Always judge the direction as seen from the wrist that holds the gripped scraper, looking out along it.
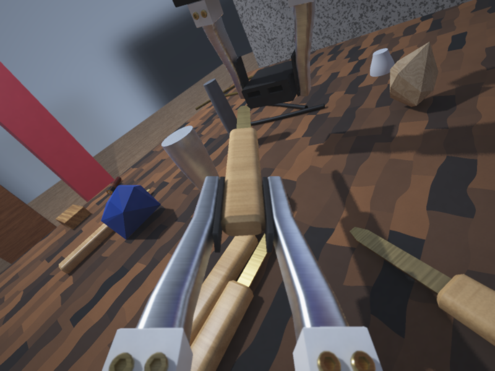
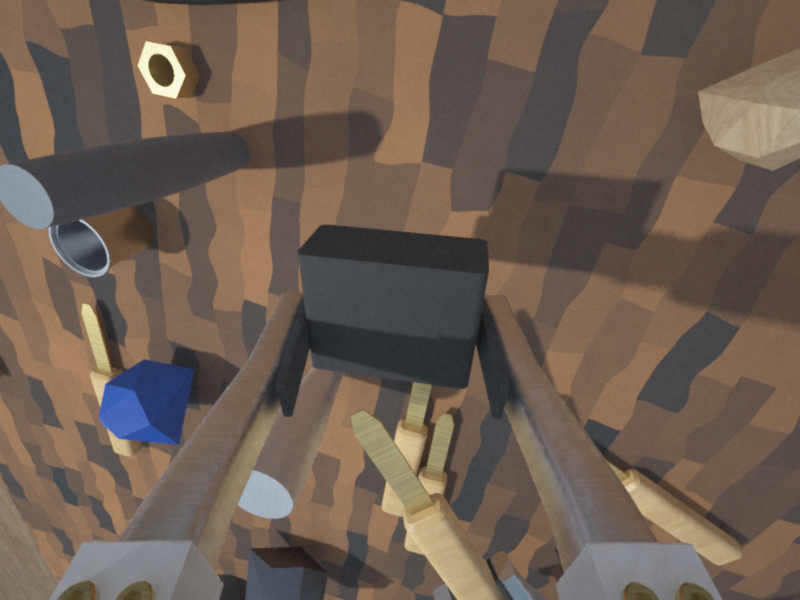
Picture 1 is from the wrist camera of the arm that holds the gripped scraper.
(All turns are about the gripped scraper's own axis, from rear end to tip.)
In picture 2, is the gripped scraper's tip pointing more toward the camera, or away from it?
toward
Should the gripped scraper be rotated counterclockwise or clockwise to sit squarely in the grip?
clockwise
